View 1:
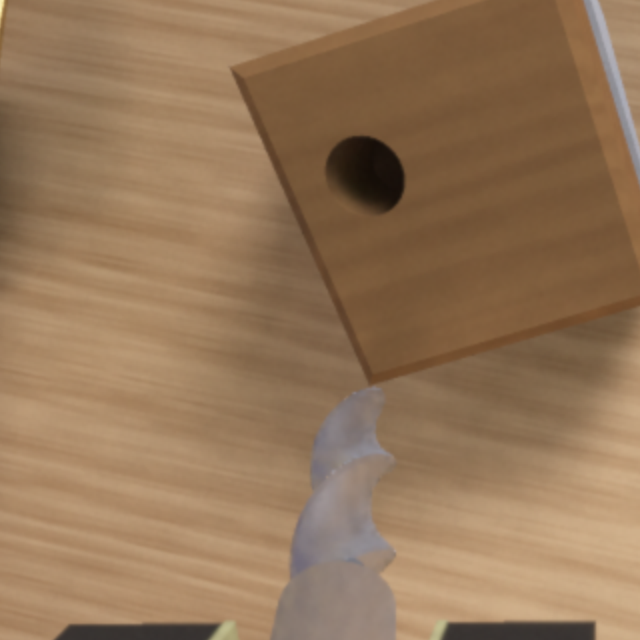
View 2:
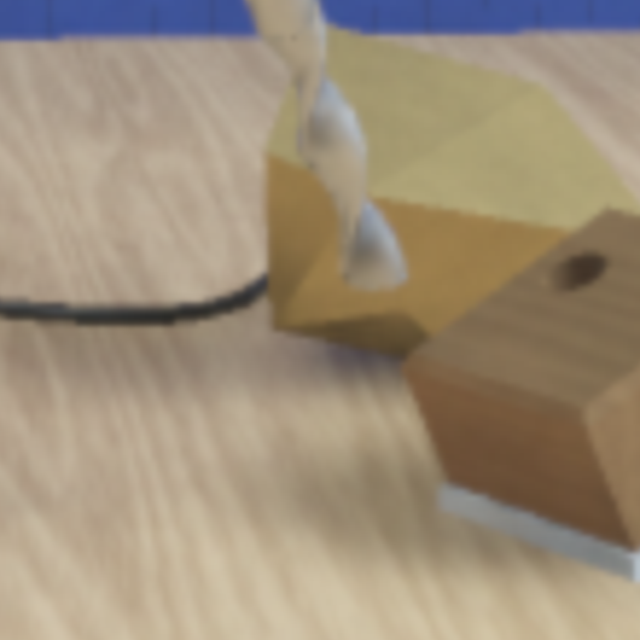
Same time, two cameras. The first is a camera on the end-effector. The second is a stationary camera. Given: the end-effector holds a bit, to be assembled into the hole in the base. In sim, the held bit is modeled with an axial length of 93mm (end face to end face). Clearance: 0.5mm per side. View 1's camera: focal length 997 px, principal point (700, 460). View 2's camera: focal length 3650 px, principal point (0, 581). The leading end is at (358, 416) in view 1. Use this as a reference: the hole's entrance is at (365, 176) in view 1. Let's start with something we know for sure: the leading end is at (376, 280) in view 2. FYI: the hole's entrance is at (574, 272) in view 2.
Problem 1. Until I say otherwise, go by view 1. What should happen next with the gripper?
Tilt the bit's tail end 14 deg left, pivoting on its leading end. Move the bit 29 mm up in the image. Then push it straight in.
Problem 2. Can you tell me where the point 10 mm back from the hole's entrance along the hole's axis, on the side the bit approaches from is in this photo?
(343, 185)
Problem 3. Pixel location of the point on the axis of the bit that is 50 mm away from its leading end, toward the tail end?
(338, 600)
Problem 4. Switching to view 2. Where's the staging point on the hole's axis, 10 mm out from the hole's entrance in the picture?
(553, 219)
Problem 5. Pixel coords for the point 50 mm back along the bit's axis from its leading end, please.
(290, 27)
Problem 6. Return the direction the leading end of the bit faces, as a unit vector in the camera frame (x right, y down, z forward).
[0.32, 0.67, 0.67]
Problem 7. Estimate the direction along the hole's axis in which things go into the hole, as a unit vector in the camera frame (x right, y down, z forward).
[0.39, 0.79, 0.47]
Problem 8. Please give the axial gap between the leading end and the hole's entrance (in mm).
15 mm
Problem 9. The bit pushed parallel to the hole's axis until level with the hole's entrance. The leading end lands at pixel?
(410, 360)
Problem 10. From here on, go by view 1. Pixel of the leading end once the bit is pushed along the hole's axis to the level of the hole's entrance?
(388, 381)
